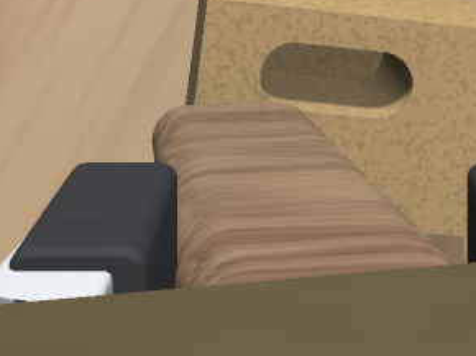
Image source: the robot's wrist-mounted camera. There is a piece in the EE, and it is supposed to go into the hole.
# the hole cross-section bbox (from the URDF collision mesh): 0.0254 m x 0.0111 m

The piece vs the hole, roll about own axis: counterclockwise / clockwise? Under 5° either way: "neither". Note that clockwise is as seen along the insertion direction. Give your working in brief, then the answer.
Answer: Across its tip, its midline runs from [153, 141] to [309, 134]
Matched to the hole, that would run from [153, 130] to [309, 144]
So it's rolled about 7° counterclockwise
So: Counterclockwise
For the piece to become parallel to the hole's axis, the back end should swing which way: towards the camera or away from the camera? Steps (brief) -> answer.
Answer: Tip at [232, 137]
50 mm back along its center line: [276, 221]
If it were straight, that would be at [254, 273]
The difference has a component of 38.8 px towards the camera
At about 8.72 px/mm, that's 38.8 / 8.72 = 4.4 mm
Its back end leans asin(4.4 / 50) = 5° that way, so its tip points away from the camera
So: Away
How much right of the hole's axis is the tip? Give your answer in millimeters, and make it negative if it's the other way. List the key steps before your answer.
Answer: Tip at [232, 137], hole at [336, 80]
Gap along the axis ≈ 5.4 mm
Pushed straight in, it lands at [230, 127]
Its miss has a component of 115.9 px left
Scale that way ≈ 6.15 px/mm
Offset = 115.9 / 6.15 = 18.8 mm
So: -18.8
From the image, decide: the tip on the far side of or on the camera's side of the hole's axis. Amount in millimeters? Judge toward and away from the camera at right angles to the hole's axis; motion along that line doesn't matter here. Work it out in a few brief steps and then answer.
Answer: Tip at [232, 137], hole at [336, 80]
Gap along the axis ≈ 5.4 mm
Pushed straight in, it lands at [230, 127]
Its miss has a component of 6.6 px away from the camera
Scale that way ≈ 6.01 px/mm
Offset = 6.6 / 6.01 = 1.1 mm
So: 1.1 mm to the far side
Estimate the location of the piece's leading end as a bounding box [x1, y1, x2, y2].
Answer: [153, 101, 309, 174]
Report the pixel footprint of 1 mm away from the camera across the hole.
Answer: 6.0
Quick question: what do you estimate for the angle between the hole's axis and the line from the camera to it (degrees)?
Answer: 16
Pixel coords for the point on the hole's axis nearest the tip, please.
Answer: [341, 89]
